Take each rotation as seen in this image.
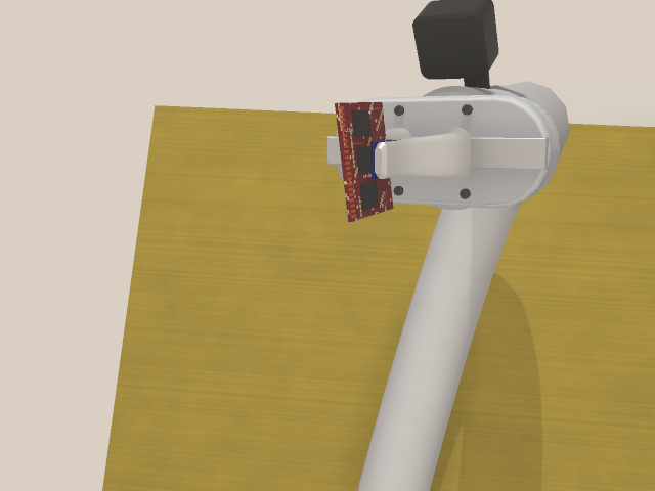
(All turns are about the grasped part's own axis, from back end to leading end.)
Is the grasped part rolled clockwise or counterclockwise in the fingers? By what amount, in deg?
7 deg counterclockwise

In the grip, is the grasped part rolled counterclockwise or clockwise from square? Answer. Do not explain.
counterclockwise
